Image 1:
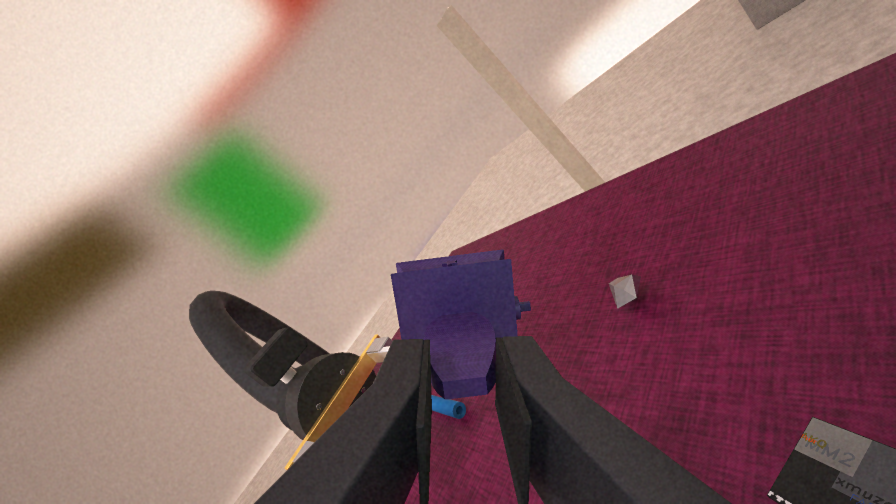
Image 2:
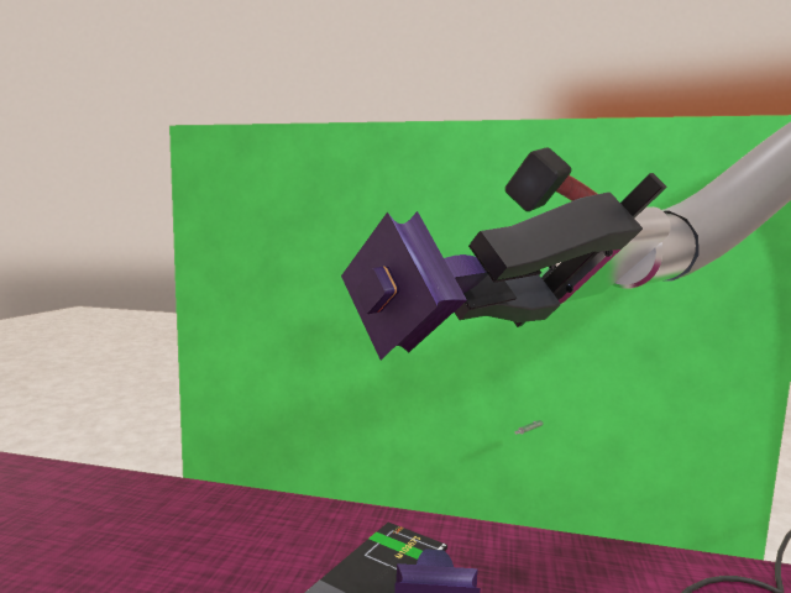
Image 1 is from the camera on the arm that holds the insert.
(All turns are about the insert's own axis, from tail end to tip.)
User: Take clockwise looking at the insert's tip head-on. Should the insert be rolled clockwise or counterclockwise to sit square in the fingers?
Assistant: Counterclockwise

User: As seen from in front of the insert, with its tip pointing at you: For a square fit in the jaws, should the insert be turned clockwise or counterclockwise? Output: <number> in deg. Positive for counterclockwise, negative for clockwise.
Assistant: 6

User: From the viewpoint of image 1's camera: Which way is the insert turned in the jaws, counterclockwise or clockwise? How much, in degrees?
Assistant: 6° counterclockwise

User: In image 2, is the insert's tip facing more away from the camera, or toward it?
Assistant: Toward
